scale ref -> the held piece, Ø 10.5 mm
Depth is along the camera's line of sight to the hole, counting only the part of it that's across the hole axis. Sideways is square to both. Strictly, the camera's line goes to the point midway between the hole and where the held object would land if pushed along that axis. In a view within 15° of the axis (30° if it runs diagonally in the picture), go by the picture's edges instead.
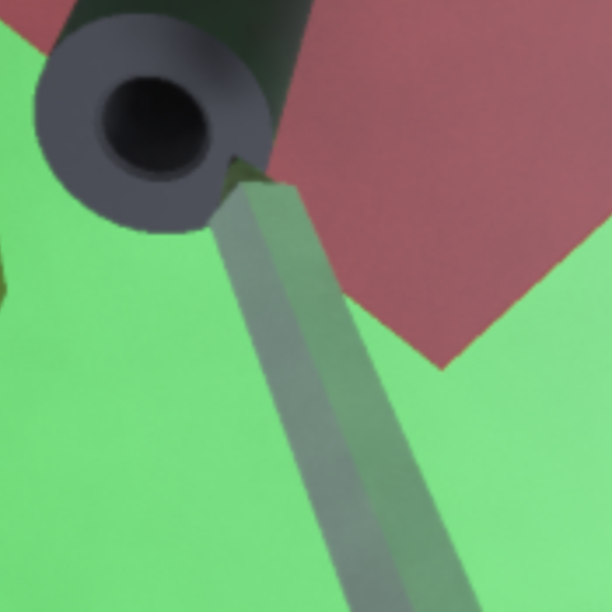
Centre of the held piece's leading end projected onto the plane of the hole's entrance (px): [244, 127]

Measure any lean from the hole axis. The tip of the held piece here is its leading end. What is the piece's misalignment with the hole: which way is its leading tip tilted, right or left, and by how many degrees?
Left, 17 degrees

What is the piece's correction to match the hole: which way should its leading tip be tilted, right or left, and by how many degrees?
Right, 17 degrees
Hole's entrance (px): [152, 128]
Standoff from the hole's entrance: 7 mm
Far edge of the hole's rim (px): [138, 171]
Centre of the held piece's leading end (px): [234, 160]
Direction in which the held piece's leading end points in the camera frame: [-0.27, -0.60, 0.75]

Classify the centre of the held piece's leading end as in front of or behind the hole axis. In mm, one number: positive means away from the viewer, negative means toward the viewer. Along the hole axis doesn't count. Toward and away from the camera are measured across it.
-4

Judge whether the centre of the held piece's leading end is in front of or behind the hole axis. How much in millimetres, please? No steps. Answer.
4 mm in front
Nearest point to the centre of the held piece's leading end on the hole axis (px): [140, 161]
